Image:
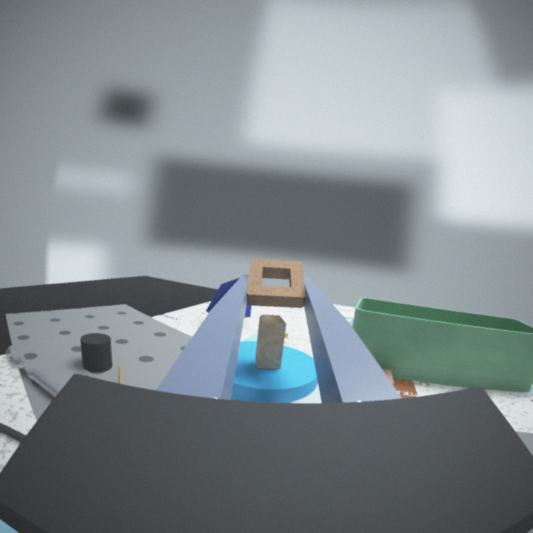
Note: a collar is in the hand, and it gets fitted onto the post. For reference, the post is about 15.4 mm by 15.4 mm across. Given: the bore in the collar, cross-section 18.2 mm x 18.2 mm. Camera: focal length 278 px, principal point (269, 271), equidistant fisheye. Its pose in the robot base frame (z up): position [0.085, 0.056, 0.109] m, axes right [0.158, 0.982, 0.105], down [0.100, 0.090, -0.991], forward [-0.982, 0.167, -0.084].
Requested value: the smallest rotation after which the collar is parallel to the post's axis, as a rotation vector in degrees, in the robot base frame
[-8, -33, 0]

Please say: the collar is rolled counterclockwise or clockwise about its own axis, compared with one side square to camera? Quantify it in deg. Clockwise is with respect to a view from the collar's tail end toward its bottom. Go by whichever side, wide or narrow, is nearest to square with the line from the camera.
counterclockwise, 3°

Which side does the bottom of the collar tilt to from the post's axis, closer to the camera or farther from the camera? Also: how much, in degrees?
farther, 34°

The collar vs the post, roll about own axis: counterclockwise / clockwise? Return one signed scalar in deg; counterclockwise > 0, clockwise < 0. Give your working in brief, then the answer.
Across its bottom, its midline runs from (248, 286) to (302, 289)
Matched to the post, that would run from (248, 289) to (301, 286)
So it's rolled about 8° clockwise
Answer: -8

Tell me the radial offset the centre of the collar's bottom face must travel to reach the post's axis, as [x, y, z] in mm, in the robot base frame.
[2.2, -0.1, 0.0]

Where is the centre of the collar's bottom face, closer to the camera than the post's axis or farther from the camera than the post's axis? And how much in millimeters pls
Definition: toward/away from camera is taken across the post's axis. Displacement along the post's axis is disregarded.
Can't tell exactly from this view: probably between 0.0 mm and 11.0 mm farther. A closer look or another angle would help.

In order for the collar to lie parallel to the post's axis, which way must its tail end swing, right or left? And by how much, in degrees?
right, 1°

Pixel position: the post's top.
(272, 316)

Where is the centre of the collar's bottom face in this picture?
(275, 288)

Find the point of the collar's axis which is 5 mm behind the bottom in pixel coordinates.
(276, 282)

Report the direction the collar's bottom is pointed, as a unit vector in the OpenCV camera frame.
[-0.05, 0.77, 0.63]

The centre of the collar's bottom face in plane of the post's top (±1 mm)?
no

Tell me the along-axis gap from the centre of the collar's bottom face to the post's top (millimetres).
18.7 mm

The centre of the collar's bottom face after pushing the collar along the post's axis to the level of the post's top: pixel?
(272, 316)

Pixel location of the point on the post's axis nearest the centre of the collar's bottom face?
(276, 288)

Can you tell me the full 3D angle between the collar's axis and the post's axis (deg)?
34°
